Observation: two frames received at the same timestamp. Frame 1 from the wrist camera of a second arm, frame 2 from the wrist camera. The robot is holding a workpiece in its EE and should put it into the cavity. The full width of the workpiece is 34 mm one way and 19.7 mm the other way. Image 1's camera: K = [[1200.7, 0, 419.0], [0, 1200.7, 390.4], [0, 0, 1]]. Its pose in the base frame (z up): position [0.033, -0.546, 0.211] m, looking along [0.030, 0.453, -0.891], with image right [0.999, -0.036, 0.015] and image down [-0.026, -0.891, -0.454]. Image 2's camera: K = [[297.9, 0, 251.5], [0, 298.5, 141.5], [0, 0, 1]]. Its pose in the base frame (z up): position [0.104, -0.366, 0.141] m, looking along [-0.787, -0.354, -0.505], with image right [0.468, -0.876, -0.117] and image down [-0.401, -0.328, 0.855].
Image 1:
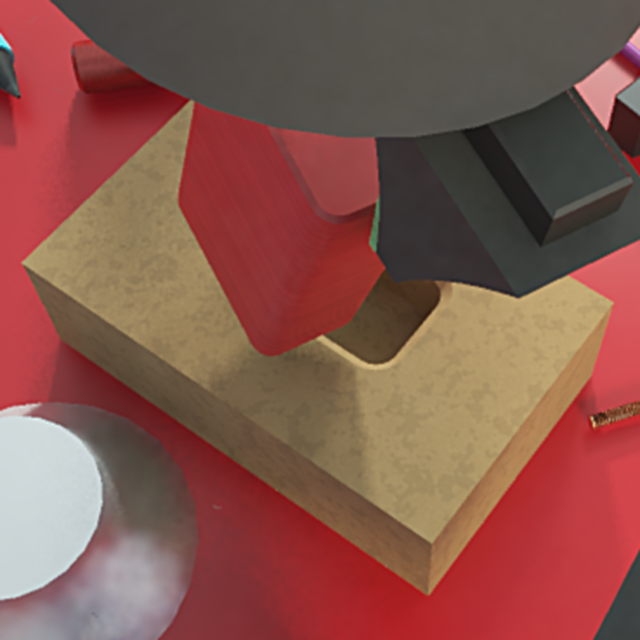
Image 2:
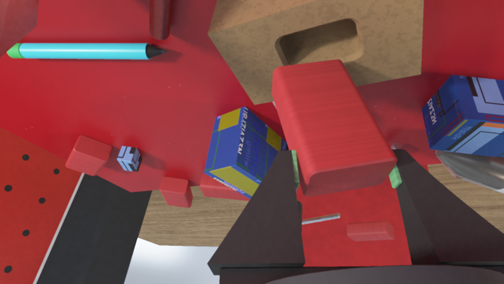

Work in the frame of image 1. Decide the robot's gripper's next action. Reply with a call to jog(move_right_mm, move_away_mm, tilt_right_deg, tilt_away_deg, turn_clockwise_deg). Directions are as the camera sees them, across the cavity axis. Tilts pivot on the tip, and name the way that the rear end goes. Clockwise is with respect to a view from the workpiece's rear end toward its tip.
jog(11.9, 0.0, -12, 13, -23)
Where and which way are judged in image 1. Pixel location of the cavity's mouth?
[337, 275]
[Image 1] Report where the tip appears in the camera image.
[266, 255]
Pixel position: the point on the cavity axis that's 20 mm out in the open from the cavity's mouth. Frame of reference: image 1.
[331, 210]
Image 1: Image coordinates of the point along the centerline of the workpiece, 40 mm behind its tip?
[306, 151]
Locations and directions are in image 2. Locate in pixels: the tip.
[305, 78]
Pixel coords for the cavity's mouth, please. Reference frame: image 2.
[318, 48]
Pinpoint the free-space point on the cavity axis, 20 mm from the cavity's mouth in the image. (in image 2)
[318, 80]
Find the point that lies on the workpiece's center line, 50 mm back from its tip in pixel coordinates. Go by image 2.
[341, 161]
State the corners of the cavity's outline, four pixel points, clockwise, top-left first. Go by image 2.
[276, 40], [354, 19], [361, 55], [290, 71]
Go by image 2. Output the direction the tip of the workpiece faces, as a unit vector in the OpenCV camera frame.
[-0.17, -0.78, 0.60]
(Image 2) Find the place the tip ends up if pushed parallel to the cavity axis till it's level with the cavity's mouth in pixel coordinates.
[306, 64]
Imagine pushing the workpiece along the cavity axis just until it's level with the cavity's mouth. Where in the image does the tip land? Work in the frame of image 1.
[271, 283]
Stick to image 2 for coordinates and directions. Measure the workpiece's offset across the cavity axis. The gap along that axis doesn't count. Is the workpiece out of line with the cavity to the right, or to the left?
left
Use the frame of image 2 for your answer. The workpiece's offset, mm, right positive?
-6.0 mm
